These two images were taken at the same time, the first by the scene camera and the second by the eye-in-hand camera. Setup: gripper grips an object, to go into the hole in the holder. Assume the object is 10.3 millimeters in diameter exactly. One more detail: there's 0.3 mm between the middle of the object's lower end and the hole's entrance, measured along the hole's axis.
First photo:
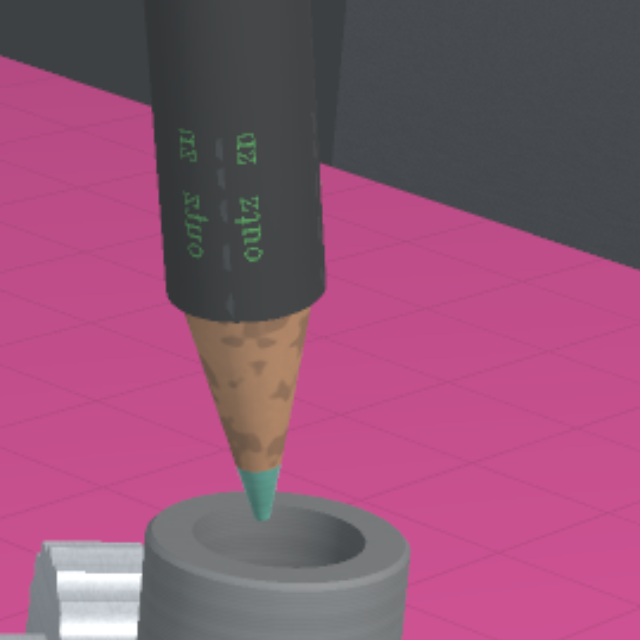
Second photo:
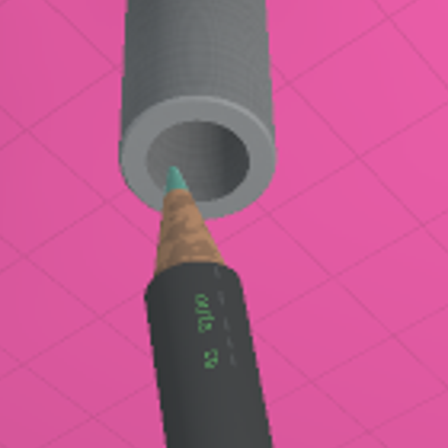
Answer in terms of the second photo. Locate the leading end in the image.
x=172, y=169
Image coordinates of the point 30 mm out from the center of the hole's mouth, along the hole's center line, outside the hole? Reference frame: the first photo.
x=317, y=106
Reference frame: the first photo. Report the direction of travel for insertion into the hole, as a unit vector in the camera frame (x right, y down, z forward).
[-0.15, 0.93, 0.32]
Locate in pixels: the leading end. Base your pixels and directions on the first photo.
x=262, y=516
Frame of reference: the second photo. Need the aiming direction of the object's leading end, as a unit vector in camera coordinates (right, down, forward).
[-0.18, -0.81, 0.56]
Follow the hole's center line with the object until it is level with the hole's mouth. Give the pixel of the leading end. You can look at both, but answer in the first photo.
x=261, y=520
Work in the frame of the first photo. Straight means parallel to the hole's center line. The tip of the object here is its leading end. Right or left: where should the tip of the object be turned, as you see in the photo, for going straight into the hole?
left
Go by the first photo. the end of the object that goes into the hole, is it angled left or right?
right
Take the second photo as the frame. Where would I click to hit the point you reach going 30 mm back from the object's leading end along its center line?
x=210, y=390
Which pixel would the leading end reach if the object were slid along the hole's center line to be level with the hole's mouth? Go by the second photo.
x=172, y=167
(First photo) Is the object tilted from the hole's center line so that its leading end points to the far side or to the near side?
far side
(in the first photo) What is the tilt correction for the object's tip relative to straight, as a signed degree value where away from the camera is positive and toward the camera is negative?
-9.0°
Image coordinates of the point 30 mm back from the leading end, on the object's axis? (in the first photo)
x=234, y=112
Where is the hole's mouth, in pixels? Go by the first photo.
x=279, y=535
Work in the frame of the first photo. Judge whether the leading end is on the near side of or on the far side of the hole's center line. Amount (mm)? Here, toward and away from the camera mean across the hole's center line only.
far side, 3 mm
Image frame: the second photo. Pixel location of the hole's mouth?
x=197, y=162
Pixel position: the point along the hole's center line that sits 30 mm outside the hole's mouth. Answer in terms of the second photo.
x=199, y=355
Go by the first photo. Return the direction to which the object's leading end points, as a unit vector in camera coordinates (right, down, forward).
[-0.05, 0.87, 0.49]
